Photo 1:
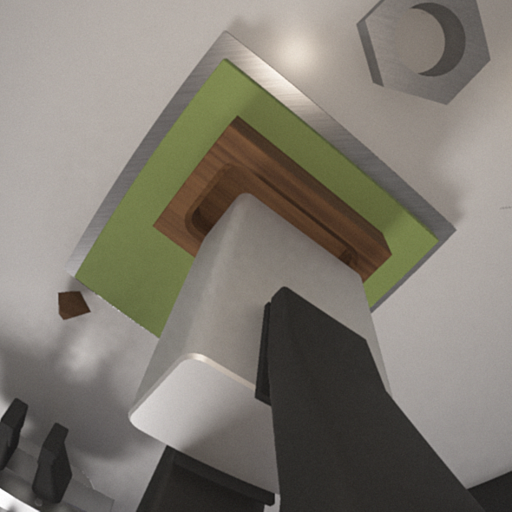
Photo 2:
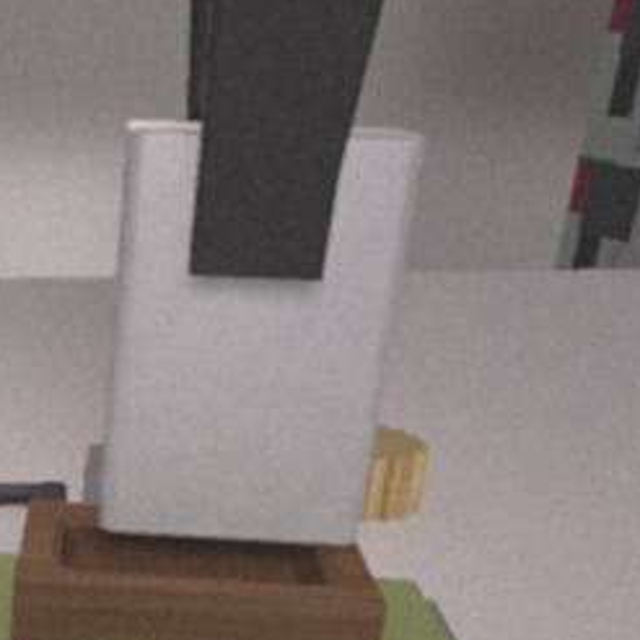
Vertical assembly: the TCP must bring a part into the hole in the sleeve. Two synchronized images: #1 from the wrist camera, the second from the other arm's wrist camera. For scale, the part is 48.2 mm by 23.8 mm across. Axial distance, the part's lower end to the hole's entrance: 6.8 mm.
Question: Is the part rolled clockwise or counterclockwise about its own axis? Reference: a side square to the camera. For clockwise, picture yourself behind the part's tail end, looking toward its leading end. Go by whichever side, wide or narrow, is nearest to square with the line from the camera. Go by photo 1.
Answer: clockwise
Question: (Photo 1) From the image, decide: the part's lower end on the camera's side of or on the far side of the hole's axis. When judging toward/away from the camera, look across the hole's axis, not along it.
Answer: far side
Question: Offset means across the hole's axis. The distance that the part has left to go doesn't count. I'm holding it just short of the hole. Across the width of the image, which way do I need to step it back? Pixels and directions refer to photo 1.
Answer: To the left.
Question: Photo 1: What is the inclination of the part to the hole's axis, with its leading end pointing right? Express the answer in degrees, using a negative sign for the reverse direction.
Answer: 0
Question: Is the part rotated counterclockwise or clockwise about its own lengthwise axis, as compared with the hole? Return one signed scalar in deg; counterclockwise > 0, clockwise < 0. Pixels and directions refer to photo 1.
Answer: 1
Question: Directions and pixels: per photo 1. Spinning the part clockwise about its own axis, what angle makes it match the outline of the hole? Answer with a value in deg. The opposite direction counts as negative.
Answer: 1
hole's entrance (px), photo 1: (272, 242)
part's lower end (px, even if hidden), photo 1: (283, 262)
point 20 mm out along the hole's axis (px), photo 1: (268, 272)
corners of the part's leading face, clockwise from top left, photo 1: (244, 190), (362, 278), (317, 323), (201, 244)
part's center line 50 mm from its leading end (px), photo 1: (277, 373)
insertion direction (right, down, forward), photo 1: [-0.01, -0.33, 0.94]
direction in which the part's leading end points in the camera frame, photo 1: [-0.01, -0.33, 0.94]
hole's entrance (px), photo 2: (191, 546)
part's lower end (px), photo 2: (222, 517)
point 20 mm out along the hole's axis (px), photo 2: (201, 450)
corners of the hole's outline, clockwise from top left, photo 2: (65, 514), (312, 530), (334, 583), (59, 564)
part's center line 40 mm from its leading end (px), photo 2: (247, 311)
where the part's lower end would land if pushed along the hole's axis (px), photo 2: (218, 549)
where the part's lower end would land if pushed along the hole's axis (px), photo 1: (283, 252)
